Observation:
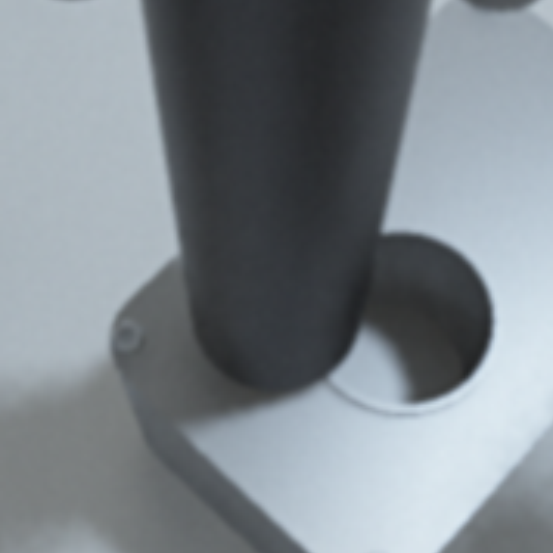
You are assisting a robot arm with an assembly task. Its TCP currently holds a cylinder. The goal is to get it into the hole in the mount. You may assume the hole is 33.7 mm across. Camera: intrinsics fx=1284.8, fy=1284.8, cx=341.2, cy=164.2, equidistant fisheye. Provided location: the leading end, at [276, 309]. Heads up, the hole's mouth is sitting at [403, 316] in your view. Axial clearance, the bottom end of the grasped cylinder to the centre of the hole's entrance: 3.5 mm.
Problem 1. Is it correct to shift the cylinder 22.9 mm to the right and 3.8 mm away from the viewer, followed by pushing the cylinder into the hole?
Yes. It's already straight, so go ahead.
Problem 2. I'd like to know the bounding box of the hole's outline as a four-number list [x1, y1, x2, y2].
[312, 232, 494, 405]
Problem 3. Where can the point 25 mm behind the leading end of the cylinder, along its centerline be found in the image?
[278, 258]
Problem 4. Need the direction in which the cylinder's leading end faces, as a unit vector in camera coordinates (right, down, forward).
[-0.06, 0.43, 0.90]
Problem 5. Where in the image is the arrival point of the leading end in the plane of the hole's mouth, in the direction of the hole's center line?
[276, 315]
